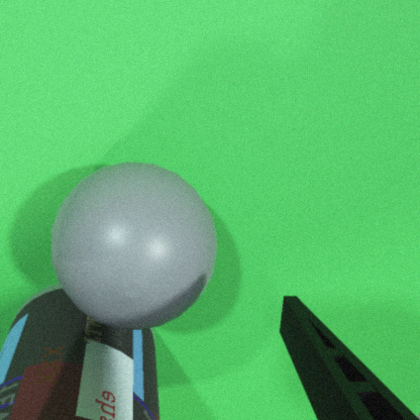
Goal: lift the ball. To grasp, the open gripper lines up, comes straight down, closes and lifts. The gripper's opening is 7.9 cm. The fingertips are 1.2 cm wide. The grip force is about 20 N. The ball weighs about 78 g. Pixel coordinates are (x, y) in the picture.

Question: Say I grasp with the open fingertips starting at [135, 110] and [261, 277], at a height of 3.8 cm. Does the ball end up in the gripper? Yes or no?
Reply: No
